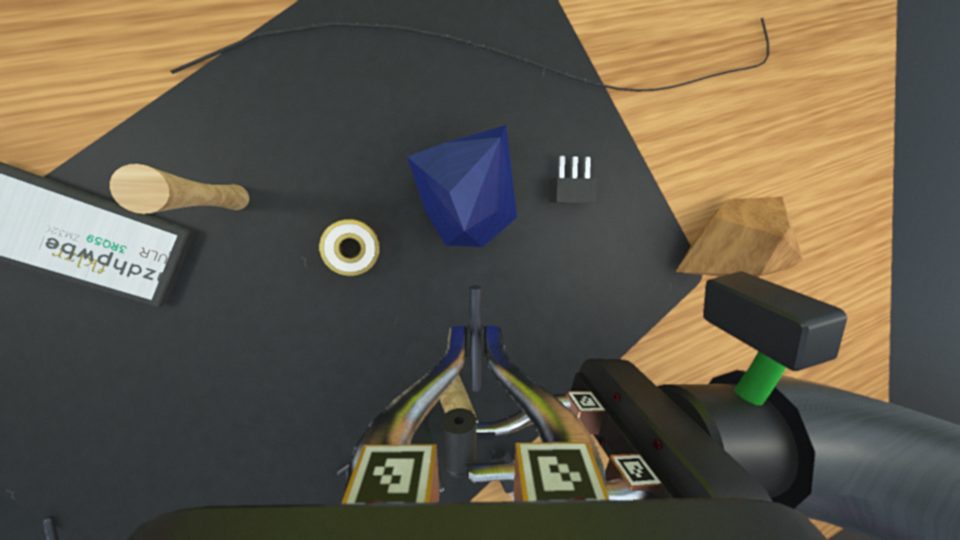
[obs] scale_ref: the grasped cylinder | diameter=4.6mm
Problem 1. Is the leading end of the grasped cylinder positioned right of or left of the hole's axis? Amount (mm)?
7.7 mm right
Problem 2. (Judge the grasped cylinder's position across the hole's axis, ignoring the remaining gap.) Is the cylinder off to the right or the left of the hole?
It's off to the right.
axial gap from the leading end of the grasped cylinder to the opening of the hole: 14.7 mm
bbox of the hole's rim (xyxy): [453, 416, 464, 424]
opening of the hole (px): (459, 420)
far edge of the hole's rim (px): (459, 416)
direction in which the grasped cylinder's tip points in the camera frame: [0.00, 0.94, 0.34]
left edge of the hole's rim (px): (453, 420)
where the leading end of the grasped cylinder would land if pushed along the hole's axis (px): (475, 417)
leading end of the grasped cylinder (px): (475, 390)
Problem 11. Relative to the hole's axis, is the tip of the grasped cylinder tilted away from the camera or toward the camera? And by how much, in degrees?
0°
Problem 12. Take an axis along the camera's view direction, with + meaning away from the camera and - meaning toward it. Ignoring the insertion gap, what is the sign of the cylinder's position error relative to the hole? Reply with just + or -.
+
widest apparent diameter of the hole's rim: 11 px
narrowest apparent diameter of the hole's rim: 8 px
